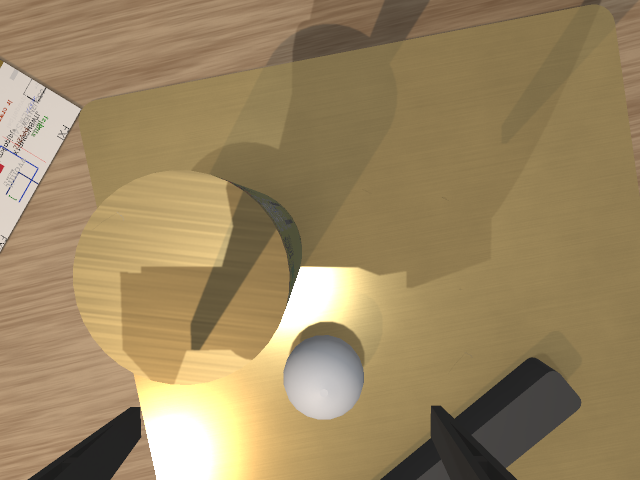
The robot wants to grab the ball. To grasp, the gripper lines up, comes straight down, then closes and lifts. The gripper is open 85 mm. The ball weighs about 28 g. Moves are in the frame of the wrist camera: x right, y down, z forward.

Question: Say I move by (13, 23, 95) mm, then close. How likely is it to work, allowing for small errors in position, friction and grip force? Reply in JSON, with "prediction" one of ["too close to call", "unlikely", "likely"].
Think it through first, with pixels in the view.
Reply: Open fingertips: (242, 387) and (407, 387)
Their height above the table: 40 mm
Way in: clear.
The fingers overlap it by 5 mm from their tips.
They meet a corner or a slope.
That's too steep for friction to hold.
Answer: {"prediction": "unlikely"}

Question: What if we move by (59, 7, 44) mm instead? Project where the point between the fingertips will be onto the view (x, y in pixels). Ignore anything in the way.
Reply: (444, 392)

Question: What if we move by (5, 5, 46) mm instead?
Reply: (306, 384)

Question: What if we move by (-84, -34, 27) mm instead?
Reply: (57, 293)
